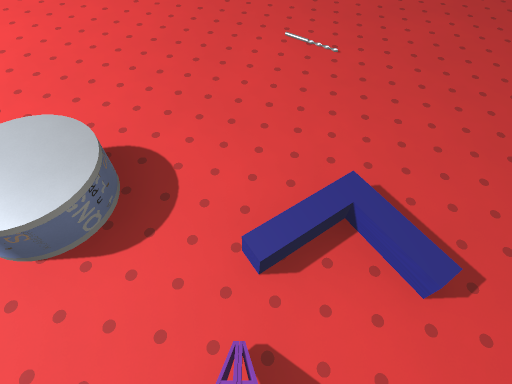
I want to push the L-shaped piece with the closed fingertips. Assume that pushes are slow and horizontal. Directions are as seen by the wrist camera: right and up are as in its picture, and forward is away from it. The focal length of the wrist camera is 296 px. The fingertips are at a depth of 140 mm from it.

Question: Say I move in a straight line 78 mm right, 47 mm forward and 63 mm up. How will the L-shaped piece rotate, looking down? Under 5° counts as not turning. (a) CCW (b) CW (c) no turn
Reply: c

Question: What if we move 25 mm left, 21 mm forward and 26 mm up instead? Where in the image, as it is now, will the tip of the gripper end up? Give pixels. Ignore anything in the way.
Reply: [195, 278]

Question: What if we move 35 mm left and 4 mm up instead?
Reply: [166, 338]

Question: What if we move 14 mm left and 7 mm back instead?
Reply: [207, 355]
